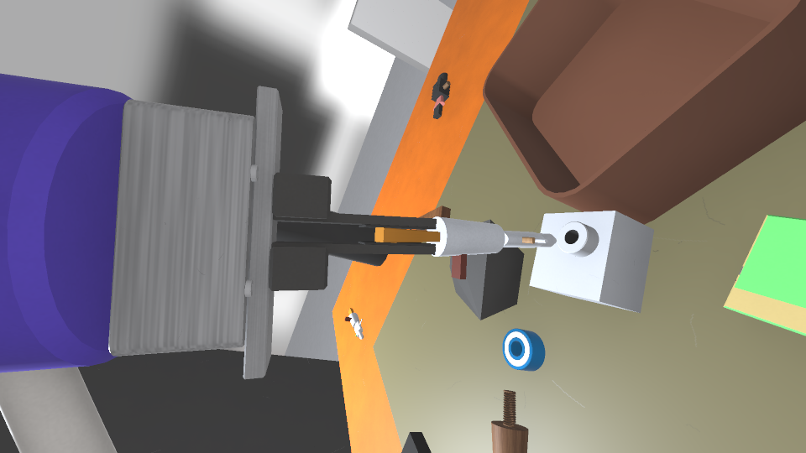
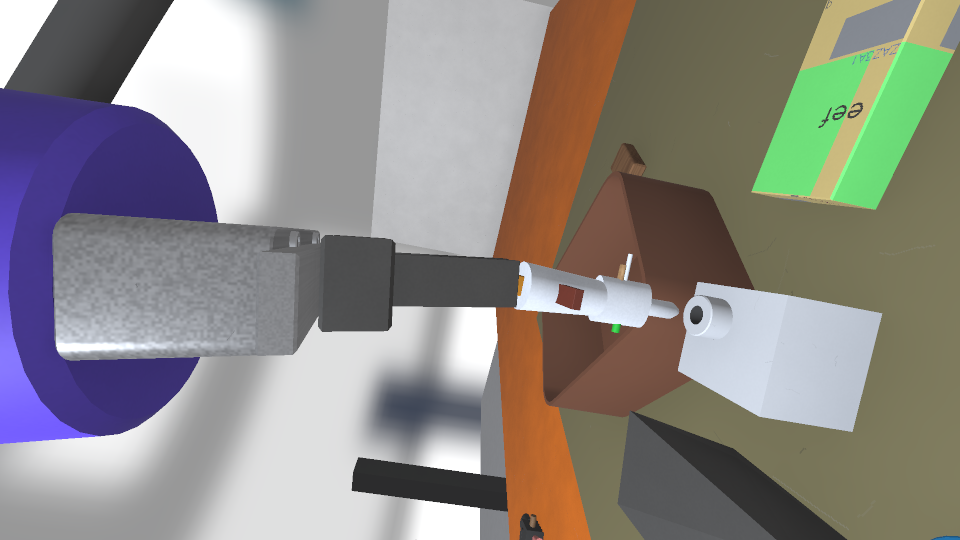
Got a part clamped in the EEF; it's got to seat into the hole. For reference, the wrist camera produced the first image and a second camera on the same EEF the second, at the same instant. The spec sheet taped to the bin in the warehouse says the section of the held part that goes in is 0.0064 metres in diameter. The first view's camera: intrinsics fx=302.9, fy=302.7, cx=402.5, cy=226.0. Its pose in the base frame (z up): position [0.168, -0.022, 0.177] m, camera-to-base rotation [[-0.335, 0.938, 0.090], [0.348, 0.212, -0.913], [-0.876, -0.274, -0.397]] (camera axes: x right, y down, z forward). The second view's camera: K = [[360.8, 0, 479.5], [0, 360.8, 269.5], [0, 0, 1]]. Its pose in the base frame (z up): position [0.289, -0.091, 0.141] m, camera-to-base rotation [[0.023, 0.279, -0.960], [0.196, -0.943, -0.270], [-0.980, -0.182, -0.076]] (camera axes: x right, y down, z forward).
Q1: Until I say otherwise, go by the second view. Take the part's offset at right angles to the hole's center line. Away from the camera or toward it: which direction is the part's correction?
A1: Away from the camera.
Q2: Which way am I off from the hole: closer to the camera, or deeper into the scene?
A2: Closer to the camera.
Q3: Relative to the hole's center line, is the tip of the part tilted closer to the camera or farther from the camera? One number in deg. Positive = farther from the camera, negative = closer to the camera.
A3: 13
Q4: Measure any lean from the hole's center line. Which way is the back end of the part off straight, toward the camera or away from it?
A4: Toward the camera, by 13°.
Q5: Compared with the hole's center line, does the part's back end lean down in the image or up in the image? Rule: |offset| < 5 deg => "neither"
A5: neither
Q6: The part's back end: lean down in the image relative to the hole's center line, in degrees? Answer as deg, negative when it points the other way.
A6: 1
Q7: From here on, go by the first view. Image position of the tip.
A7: [553, 240]
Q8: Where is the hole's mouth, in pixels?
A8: [571, 236]
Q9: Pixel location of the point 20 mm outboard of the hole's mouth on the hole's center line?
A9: [543, 225]
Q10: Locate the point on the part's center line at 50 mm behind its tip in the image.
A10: [468, 237]
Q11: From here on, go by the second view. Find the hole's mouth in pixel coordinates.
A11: [696, 315]
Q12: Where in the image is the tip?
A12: [675, 311]
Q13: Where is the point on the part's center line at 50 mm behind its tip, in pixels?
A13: [561, 292]
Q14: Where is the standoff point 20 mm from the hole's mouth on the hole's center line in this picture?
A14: [648, 306]
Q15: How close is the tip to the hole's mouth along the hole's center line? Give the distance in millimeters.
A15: 12.0 mm
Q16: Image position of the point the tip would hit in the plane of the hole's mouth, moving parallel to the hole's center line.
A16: [705, 316]
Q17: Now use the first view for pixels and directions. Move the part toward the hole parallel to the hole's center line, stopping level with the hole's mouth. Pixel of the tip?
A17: [570, 246]
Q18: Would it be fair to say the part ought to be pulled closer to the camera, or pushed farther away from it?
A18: pushed
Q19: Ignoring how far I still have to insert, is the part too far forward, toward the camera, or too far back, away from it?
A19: It's too far forward.
